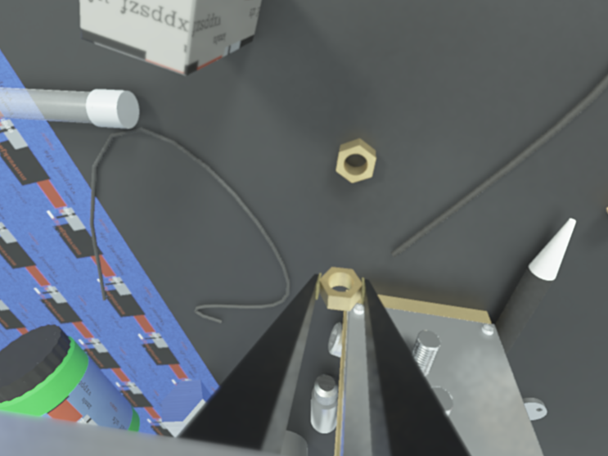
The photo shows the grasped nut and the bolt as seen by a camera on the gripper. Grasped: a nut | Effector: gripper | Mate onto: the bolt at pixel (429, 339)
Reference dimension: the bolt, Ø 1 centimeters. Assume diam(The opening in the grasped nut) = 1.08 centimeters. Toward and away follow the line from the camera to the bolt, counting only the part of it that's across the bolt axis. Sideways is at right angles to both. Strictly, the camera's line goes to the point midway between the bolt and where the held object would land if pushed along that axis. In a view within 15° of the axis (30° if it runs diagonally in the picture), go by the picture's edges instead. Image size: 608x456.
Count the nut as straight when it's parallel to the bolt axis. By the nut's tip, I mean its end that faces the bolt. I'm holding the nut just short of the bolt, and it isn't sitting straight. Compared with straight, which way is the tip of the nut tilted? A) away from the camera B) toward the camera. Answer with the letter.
A
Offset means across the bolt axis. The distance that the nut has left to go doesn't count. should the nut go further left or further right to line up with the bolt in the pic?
further right
